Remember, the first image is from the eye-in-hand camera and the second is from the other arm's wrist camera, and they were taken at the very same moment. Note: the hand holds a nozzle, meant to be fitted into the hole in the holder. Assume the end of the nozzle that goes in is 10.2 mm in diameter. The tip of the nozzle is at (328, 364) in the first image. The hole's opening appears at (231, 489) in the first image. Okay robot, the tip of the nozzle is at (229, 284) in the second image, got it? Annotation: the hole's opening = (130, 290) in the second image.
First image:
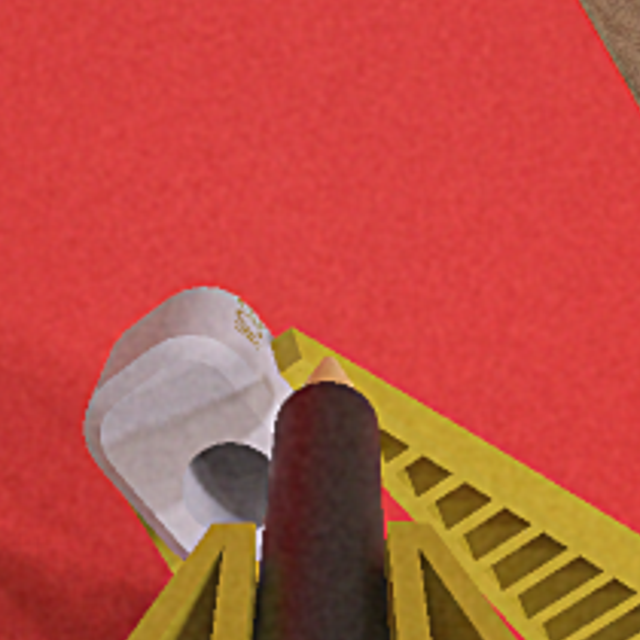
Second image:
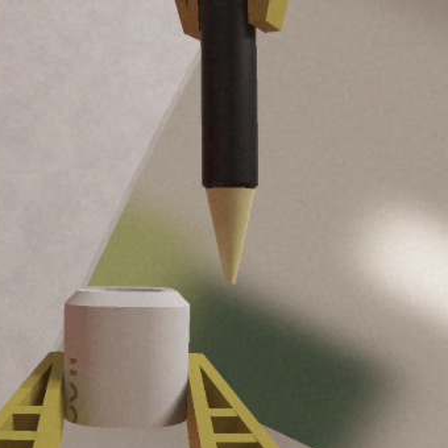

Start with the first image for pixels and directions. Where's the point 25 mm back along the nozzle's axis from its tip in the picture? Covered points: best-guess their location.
(326, 446)
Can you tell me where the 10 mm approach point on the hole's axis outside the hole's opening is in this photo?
(227, 522)
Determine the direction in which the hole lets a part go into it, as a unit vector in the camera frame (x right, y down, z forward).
[-0.10, -0.49, 0.87]
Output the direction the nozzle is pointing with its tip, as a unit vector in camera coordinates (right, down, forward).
[-0.09, -0.52, 0.85]
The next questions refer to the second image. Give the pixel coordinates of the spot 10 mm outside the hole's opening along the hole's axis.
(132, 238)
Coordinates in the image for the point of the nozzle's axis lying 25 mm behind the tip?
(229, 163)
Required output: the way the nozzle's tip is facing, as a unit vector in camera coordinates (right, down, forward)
[0.00, 0.98, 0.20]
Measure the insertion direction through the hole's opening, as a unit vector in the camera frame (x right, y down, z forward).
[-0.03, 0.98, 0.18]
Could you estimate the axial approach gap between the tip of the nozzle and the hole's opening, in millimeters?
1.5
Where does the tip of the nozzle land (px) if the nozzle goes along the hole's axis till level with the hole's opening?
(229, 291)
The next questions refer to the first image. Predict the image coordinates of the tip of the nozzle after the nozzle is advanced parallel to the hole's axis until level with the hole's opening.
(328, 360)
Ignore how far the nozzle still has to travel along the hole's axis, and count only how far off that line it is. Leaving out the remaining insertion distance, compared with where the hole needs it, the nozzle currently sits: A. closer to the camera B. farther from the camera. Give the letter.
A
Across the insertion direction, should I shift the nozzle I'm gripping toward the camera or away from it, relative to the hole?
I should shift it away from the camera.
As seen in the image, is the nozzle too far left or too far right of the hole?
Too far right
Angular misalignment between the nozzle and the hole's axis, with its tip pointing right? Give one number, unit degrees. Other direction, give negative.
+1
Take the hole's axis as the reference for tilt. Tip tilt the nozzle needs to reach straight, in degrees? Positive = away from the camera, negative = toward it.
+2°
